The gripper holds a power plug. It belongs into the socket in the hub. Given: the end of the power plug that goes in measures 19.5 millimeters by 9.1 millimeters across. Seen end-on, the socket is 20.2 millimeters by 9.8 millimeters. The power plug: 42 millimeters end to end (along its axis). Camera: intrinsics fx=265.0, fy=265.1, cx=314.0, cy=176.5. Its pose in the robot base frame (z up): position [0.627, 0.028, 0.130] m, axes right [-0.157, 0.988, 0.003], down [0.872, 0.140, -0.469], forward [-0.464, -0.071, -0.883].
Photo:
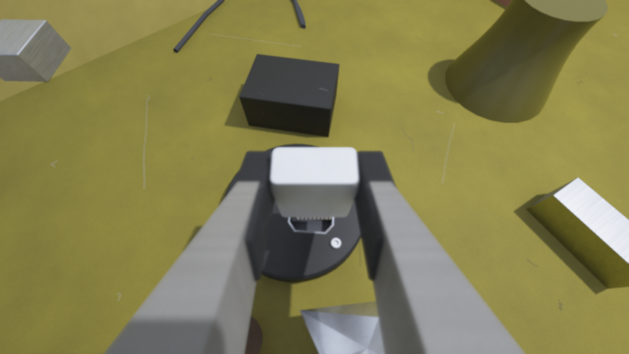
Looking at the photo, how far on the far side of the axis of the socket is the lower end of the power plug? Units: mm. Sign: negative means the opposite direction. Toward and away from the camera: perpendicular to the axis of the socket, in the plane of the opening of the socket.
0
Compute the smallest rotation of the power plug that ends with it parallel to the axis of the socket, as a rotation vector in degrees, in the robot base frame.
[0, -4, 0]
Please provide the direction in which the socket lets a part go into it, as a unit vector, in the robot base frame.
[0.00, 0.00, -1.00]
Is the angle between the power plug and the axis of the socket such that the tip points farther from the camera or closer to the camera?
farther
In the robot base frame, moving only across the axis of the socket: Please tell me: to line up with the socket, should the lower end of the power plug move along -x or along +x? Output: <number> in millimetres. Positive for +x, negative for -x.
0
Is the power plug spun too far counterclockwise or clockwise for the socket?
Counterclockwise
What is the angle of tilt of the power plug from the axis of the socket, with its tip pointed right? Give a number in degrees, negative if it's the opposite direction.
0
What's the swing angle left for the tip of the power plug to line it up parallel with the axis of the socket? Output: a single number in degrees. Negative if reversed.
0
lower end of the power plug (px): (314, 209)
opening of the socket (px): (311, 221)
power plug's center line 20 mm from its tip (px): (314, 192)
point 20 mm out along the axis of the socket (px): (310, 205)
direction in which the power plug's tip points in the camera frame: [0.00, 0.41, 0.91]
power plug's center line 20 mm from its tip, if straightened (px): (314, 189)
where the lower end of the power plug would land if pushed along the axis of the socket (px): (314, 220)
